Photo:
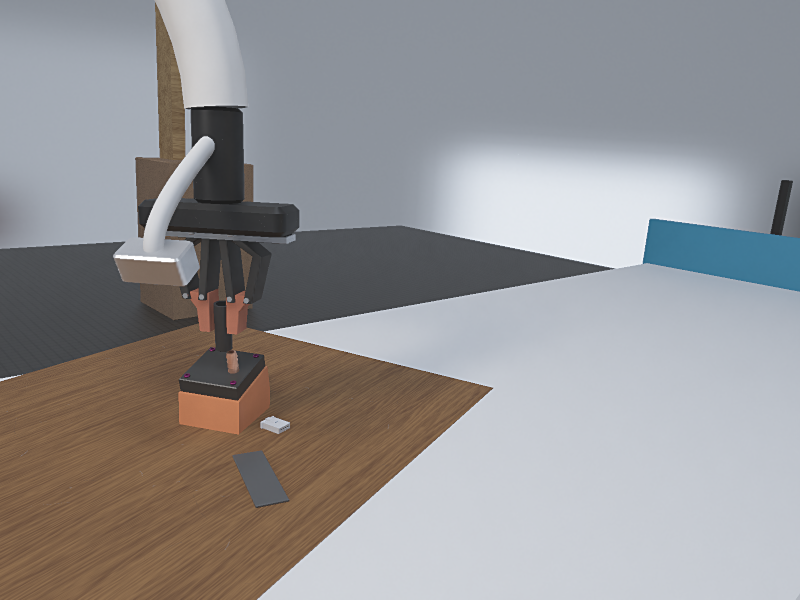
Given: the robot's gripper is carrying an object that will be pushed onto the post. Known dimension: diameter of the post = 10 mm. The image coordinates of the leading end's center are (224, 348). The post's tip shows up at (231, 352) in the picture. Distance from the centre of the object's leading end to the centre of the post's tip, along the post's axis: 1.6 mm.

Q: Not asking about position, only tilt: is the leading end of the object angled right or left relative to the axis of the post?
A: Left
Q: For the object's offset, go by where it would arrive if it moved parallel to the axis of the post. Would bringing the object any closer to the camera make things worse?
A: No
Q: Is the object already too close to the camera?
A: No
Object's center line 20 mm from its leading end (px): (223, 328)
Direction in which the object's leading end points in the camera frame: [-0.07, 0.92, 0.39]
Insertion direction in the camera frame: [0.00, 0.89, 0.46]
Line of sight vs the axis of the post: 59°
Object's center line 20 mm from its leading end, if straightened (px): (221, 328)
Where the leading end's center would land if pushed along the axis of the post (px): (224, 349)
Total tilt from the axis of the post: 6°
